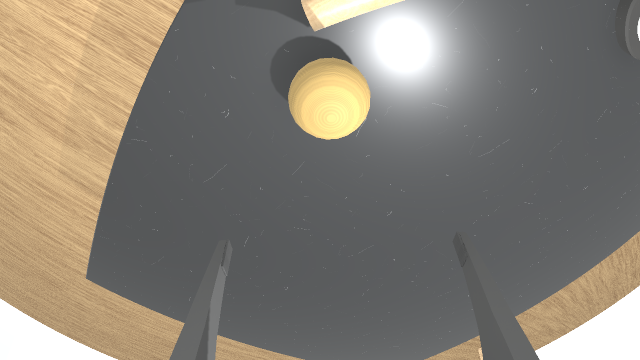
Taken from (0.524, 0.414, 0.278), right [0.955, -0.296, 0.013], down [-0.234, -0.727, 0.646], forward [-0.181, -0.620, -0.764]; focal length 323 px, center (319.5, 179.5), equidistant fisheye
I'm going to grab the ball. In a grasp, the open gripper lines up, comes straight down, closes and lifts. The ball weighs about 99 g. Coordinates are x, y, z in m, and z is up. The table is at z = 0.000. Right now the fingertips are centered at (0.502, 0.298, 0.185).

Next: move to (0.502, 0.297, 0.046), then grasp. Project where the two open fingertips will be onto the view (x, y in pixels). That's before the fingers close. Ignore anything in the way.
(265, 107) and (398, 104)

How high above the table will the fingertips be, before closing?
0.046 m

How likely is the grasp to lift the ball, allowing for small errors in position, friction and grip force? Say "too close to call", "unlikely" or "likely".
too close to call

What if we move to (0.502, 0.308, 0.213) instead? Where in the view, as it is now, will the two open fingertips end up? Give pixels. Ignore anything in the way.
(208, 283) and (472, 273)

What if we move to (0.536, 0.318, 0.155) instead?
(286, 156) and (496, 152)
